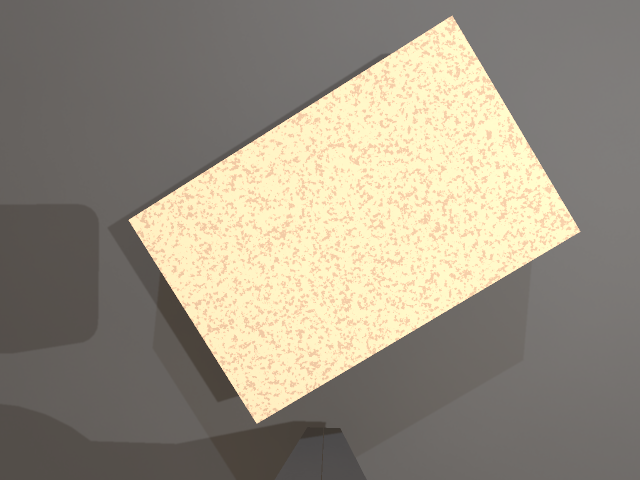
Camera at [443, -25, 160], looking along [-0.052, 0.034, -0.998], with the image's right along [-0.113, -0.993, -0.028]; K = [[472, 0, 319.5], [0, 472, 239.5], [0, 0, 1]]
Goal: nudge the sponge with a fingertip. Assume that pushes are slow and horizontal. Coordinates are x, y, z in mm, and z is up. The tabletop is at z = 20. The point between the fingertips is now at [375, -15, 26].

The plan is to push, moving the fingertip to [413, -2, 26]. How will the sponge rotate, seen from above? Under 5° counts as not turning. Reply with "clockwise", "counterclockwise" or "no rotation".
clockwise
